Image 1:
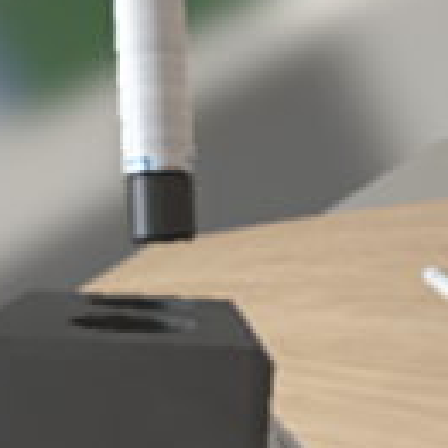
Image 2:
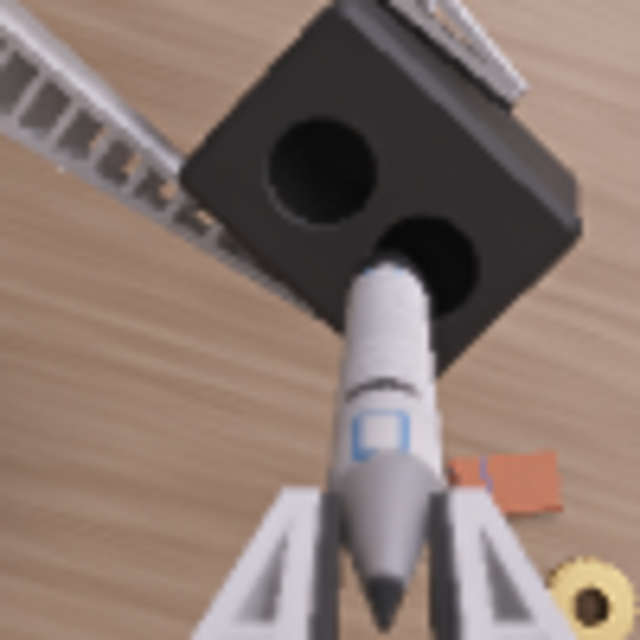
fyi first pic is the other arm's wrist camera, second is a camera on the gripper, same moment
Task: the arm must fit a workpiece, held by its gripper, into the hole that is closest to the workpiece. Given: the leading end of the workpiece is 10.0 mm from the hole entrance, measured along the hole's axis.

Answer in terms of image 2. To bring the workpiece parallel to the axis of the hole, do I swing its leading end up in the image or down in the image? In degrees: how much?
1 degree up
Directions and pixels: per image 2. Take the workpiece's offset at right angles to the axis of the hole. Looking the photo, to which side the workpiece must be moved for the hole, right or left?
Right
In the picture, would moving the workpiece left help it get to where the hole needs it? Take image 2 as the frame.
No
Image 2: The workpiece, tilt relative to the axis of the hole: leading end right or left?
left
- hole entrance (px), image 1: (138, 302)
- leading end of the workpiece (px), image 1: (162, 243)
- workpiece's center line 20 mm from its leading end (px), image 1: (156, 118)
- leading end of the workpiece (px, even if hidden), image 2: (386, 286)
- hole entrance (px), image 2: (423, 268)
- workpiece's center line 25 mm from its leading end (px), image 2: (386, 328)
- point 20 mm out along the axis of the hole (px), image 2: (409, 299)
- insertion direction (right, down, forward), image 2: [0.12, -0.37, 0.92]
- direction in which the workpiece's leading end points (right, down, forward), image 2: [0.00, -0.37, 0.93]
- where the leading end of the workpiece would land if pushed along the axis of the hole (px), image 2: (394, 272)
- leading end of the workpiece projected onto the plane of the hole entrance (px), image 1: (160, 305)
